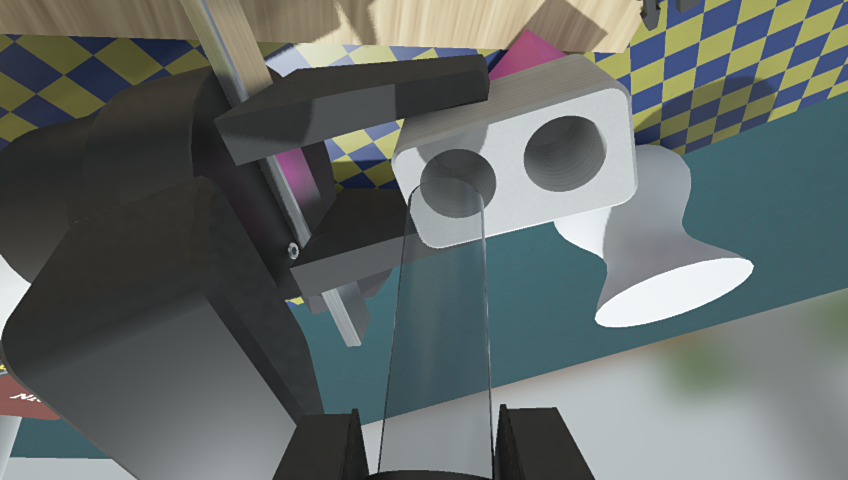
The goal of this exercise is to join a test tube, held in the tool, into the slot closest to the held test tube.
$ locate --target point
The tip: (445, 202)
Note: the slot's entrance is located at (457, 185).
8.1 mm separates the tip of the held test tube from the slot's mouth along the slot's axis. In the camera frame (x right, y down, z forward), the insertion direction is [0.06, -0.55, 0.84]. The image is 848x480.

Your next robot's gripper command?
Swing the test tube's tail end 18° towards the camera, pivoting on its tip. Shift the test tube 0.003 m right. Then push it straight in.
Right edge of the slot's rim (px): (496, 185)
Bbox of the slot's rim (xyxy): [419, 148, 496, 218]
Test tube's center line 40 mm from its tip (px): (438, 401)
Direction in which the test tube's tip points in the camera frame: [0.06, -0.78, 0.63]
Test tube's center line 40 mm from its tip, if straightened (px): (439, 352)
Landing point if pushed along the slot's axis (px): (446, 185)
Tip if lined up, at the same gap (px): (458, 202)
